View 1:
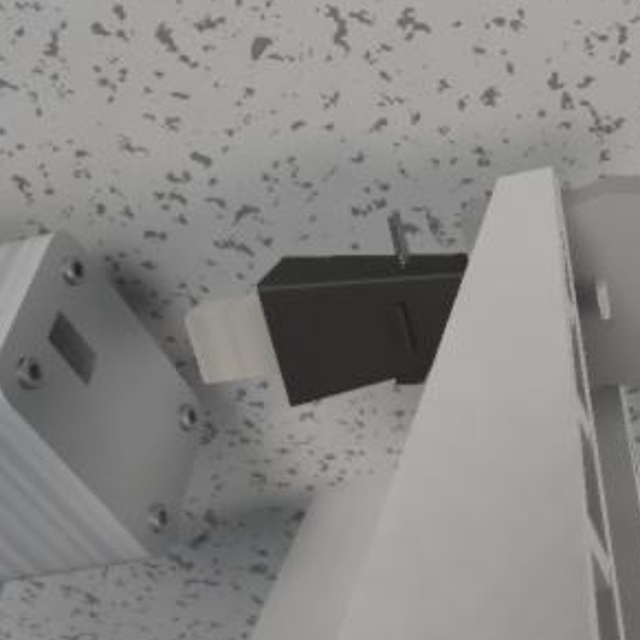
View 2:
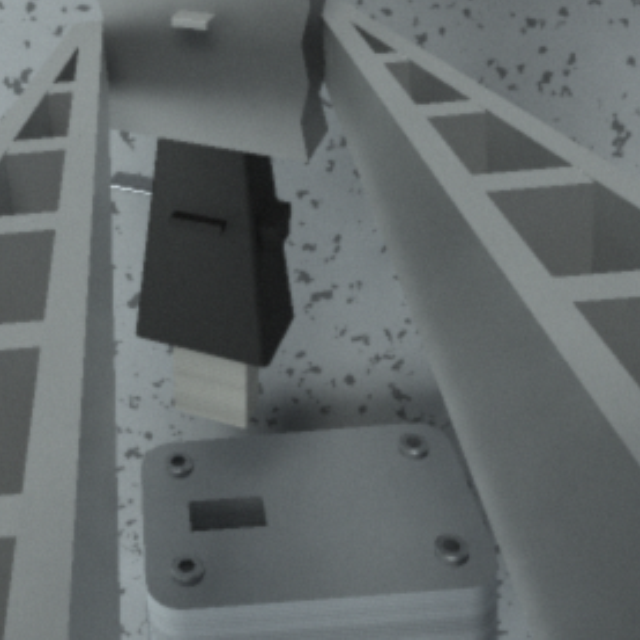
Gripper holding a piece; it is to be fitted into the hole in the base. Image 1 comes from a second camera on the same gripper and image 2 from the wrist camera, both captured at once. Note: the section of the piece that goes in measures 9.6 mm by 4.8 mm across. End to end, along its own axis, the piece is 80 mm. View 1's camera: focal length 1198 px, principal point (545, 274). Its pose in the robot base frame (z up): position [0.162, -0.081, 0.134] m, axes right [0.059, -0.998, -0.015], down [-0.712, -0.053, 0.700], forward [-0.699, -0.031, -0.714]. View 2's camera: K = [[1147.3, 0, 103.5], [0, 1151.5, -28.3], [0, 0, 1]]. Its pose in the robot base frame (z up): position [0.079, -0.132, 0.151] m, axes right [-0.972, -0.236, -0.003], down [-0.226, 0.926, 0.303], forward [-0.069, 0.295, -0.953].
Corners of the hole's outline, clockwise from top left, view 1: (59, 309), (98, 357), (87, 387), (47, 338)
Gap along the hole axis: 20.7 mm
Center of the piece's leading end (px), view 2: (216, 407)
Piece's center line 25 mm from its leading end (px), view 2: (214, 234)
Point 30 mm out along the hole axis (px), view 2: (211, 325)
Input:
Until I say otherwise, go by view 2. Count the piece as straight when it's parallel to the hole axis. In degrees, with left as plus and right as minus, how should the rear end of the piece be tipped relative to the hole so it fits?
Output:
+3°
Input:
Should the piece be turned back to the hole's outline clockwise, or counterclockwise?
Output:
counterclockwise
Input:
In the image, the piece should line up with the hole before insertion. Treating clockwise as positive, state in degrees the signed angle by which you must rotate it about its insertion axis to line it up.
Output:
-25°
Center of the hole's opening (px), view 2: (227, 513)
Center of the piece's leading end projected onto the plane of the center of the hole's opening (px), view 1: (63, 370)
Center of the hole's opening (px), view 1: (73, 348)
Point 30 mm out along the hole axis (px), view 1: (272, 309)
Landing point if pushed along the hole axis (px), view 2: (227, 537)
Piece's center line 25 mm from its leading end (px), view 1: (380, 317)
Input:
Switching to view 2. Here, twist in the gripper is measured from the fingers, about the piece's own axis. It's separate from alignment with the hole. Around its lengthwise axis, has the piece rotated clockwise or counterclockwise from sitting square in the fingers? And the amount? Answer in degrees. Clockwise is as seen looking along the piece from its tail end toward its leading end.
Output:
25° clockwise
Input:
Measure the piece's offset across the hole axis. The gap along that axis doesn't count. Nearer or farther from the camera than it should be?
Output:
nearer
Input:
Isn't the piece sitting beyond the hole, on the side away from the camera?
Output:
No
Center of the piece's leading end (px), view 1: (200, 343)
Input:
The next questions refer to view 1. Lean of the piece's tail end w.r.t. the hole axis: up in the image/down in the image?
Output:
Down
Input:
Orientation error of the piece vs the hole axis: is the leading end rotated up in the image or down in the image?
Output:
Up
